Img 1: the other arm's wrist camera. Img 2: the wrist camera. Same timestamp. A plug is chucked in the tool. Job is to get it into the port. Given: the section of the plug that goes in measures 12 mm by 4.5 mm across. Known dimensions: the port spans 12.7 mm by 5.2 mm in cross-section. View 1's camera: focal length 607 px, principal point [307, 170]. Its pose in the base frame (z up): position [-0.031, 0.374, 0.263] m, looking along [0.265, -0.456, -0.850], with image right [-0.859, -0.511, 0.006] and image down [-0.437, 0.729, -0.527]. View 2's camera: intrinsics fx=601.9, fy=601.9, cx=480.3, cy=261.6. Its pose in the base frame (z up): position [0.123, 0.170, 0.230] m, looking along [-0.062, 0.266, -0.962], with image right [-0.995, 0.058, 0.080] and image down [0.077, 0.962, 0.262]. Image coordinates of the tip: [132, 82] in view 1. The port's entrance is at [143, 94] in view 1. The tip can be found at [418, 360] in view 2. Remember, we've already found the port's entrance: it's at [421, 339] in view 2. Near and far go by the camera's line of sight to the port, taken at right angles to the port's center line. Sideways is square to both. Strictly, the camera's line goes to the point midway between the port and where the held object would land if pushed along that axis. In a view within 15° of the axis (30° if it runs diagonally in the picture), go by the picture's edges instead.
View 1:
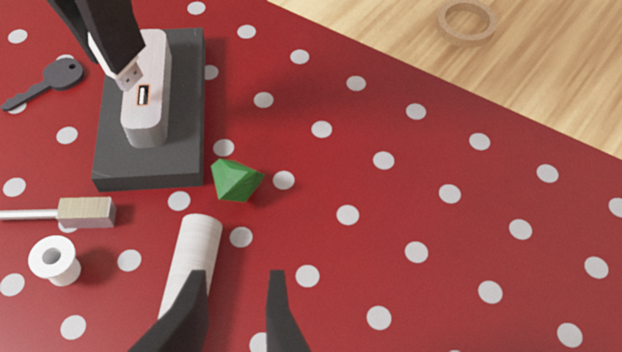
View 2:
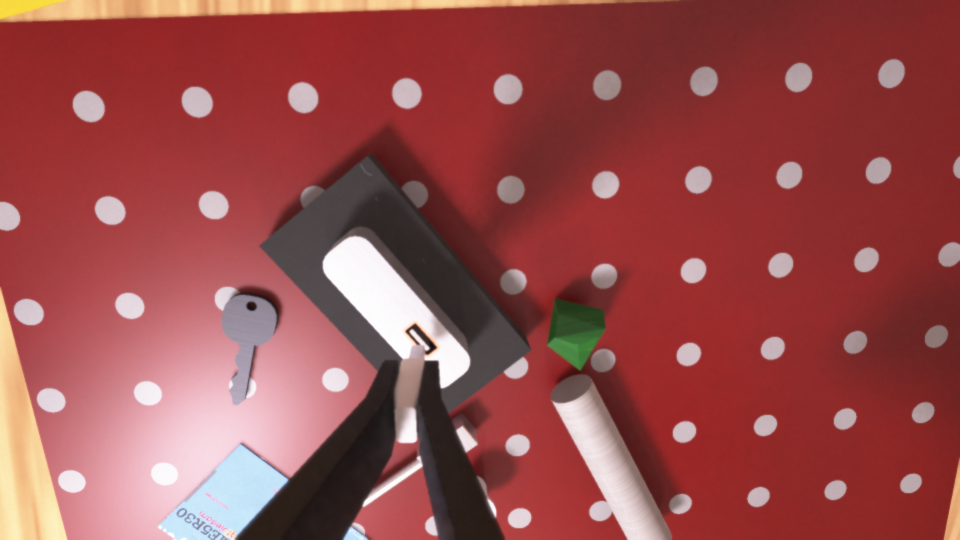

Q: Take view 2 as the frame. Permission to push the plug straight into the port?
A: No. Swing the plug's back end 4° right and 4° closer to the camera, pivoting on its tip. Turn it 38° counterclockwise, as seen from its back end. Shift the plug 0.001 m right and 0.003 m closer to the camera. Then slide it straight in.
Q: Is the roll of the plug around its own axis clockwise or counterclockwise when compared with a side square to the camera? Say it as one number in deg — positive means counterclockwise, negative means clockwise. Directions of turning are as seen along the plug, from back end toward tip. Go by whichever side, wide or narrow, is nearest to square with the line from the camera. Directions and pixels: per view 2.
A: 12
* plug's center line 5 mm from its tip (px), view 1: [128, 75]
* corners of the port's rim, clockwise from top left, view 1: [138, 85], [149, 84], [147, 104], [136, 105]
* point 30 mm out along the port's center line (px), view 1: [128, 52]
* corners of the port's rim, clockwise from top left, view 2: [404, 331], [415, 322], [438, 347], [427, 356]
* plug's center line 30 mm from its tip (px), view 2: [408, 410]
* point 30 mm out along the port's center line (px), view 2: [419, 377]
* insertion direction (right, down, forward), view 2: [-0.08, -0.26, 0.96]
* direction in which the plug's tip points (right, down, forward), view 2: [0.00, -0.33, 0.94]
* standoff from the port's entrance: 0.012 m
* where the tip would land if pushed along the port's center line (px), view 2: [419, 347]
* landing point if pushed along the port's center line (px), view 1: [137, 97]
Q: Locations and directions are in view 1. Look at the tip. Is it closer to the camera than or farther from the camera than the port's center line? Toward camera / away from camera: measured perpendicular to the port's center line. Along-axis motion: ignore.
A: closer
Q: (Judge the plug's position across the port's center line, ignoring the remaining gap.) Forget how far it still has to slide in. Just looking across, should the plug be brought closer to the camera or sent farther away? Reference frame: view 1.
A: farther away
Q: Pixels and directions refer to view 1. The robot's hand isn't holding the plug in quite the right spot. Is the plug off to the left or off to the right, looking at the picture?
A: It's off to the left.
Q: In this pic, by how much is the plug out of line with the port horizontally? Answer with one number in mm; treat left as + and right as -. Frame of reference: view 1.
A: +3 mm
